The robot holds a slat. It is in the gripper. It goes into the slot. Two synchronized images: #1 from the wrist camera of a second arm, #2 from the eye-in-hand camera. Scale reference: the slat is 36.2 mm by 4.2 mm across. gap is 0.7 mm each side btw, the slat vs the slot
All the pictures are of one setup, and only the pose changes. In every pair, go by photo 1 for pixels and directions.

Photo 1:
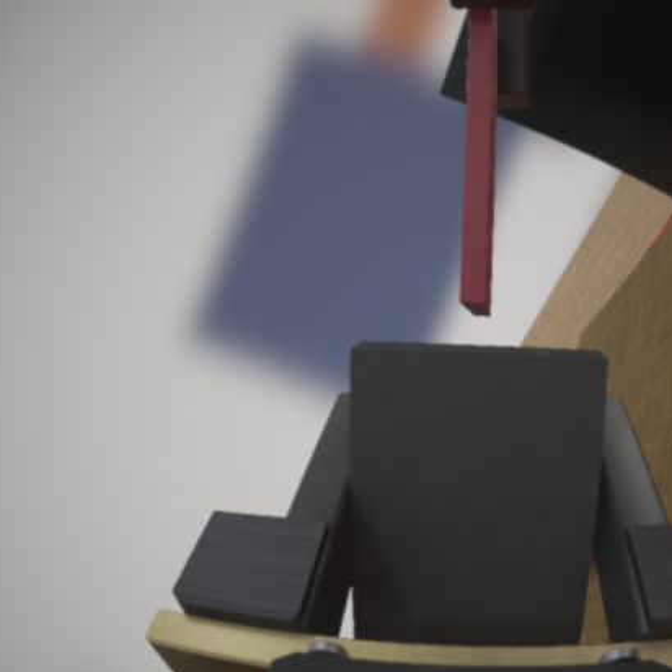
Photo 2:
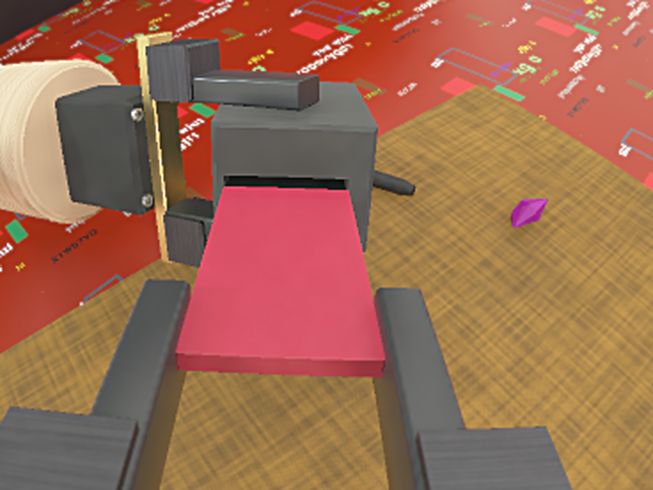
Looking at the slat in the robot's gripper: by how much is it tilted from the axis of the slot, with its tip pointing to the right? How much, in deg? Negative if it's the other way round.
0
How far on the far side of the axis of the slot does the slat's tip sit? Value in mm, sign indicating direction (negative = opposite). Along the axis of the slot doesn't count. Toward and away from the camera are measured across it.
0.0
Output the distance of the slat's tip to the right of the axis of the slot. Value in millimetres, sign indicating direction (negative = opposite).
0.0
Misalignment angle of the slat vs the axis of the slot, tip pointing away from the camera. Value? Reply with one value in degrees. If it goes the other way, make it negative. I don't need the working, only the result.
0
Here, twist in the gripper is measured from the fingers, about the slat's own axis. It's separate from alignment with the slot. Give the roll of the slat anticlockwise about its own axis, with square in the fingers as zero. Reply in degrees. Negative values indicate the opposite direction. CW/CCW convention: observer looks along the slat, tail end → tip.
0
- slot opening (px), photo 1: (476, 345)
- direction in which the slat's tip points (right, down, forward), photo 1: [-0.04, 1.00, 0.09]
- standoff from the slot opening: 6.9 mm

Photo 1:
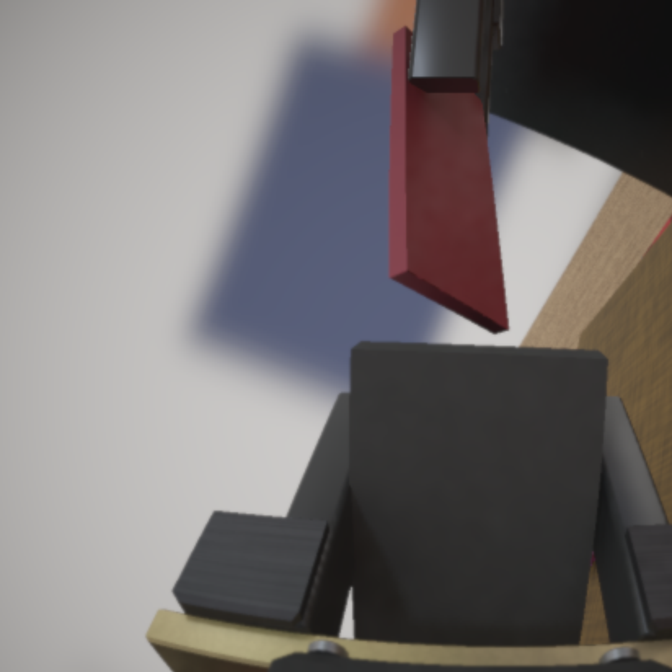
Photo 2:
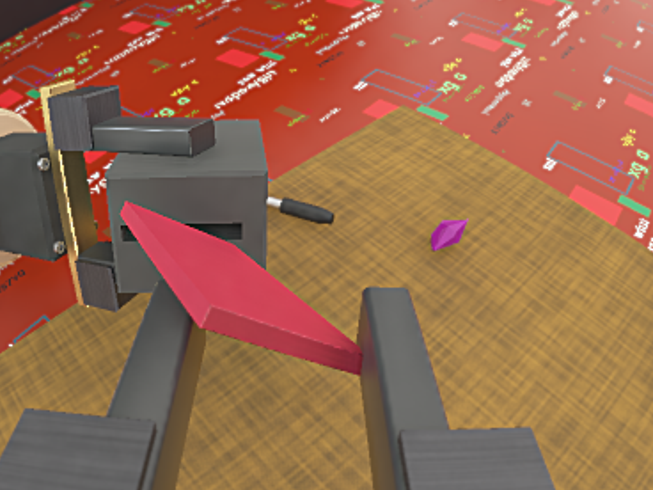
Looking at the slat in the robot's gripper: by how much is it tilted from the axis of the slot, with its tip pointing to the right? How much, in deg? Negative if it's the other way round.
6
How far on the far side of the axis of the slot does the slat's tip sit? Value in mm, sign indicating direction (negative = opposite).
0.4
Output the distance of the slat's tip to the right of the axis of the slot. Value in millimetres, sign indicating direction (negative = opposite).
-4.3
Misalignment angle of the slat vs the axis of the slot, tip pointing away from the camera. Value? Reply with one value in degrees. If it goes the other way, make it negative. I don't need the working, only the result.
-21
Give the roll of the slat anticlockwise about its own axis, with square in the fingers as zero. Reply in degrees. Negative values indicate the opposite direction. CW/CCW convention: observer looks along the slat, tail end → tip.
-27
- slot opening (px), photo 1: (476, 345)
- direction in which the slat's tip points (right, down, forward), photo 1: [0.06, 0.96, -0.28]
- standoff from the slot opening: 7.5 mm

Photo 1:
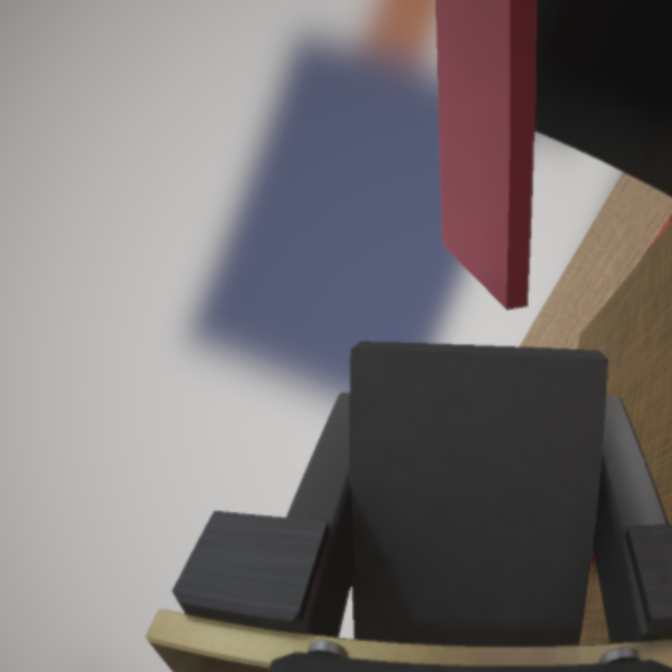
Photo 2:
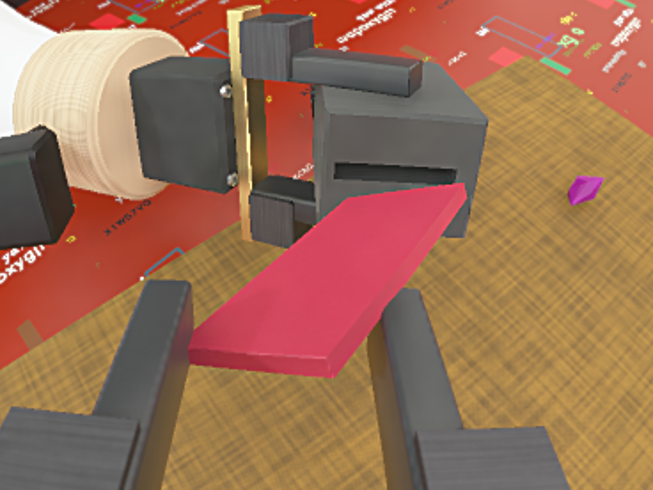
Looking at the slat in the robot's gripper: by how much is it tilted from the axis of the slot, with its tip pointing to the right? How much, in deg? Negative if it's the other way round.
2
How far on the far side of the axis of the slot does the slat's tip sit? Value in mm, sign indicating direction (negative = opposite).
0.0
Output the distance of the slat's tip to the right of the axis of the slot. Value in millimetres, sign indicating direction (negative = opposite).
0.1
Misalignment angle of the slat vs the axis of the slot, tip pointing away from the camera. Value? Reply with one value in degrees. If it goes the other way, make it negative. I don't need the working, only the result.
31
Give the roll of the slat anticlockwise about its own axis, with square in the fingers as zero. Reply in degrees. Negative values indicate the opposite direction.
25
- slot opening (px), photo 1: (476, 345)
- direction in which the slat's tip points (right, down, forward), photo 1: [0.02, 0.81, 0.58]
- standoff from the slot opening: 14.9 mm

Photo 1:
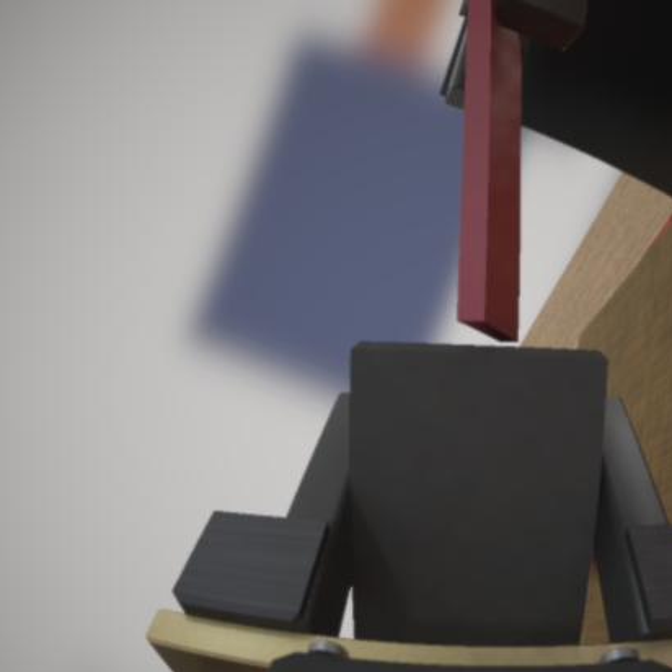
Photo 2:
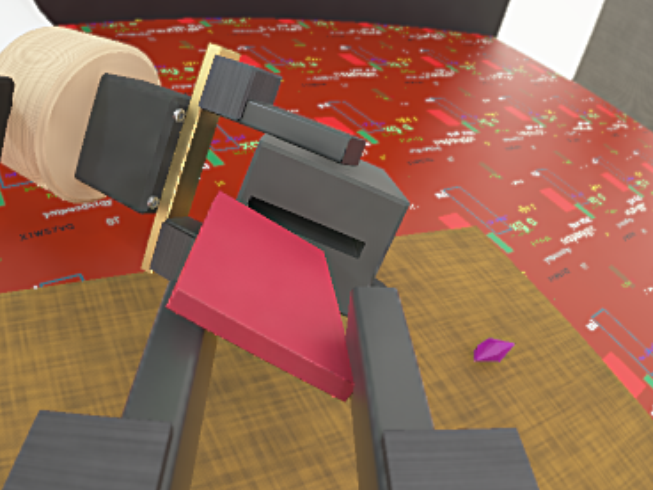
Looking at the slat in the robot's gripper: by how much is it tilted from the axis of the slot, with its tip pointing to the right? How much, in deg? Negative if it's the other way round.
0
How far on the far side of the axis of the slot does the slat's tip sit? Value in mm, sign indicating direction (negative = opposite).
-10.4
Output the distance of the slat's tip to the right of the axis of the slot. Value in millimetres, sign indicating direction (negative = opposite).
3.1
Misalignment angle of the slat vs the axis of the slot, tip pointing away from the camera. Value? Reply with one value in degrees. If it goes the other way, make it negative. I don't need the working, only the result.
-4
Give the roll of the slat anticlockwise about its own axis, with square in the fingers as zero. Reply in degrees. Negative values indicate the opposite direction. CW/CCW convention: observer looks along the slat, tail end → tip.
-30
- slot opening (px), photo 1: (476, 345)
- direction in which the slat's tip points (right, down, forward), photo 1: [-0.03, 1.00, 0.02]
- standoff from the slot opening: 2.1 mm
